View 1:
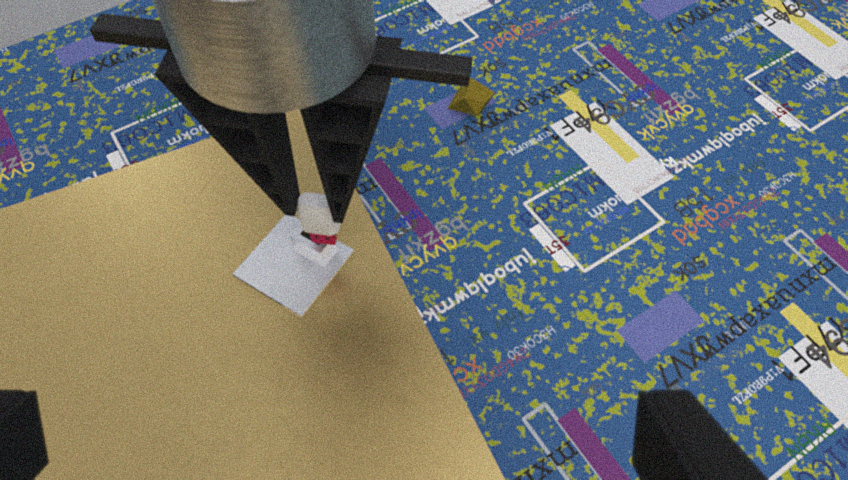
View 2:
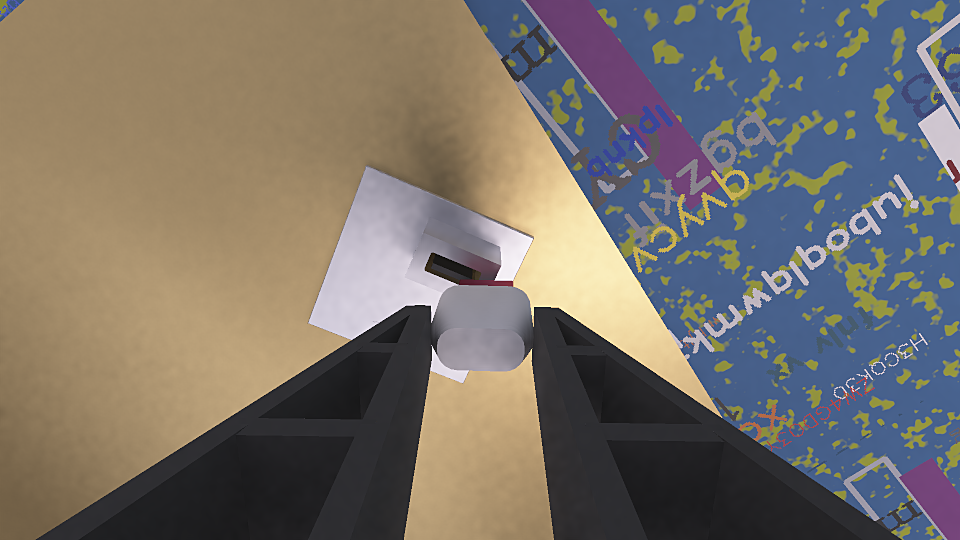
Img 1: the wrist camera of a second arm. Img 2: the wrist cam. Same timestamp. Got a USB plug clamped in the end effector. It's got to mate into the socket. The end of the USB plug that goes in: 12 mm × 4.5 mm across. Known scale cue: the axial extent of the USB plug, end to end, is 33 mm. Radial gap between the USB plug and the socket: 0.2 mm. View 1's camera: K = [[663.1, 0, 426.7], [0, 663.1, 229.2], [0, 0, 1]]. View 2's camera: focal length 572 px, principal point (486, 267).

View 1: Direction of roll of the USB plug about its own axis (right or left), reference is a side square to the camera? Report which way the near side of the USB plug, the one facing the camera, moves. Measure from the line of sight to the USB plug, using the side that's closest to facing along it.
left
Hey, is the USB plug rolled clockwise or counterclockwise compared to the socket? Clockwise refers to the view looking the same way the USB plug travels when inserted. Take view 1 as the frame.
counterclockwise
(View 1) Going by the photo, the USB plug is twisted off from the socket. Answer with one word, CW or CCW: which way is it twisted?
CCW
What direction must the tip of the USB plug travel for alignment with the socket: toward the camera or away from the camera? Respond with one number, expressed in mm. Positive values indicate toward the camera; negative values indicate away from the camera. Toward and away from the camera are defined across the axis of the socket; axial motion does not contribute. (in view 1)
-6
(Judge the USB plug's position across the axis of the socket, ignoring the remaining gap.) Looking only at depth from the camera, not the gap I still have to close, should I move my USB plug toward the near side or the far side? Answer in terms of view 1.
Toward the far side.
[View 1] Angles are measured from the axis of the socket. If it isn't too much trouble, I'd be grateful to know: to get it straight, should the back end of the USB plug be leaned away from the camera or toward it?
Toward
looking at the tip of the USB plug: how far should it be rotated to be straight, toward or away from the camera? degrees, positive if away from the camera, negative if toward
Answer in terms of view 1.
+3°
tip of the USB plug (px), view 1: (324, 240)
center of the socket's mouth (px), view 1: (312, 236)
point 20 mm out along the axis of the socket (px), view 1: (305, 214)
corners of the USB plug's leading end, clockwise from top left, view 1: (314, 235), (337, 238), (335, 245), (311, 242)
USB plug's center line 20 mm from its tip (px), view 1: (318, 216)
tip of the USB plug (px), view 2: (486, 289)
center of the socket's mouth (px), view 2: (452, 271)
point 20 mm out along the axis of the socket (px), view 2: (446, 305)
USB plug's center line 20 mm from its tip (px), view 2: (483, 322)
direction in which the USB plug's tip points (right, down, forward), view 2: [0.03, -0.28, 0.96]
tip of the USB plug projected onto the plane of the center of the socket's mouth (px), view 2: (486, 284)
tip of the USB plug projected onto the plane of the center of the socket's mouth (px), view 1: (325, 243)
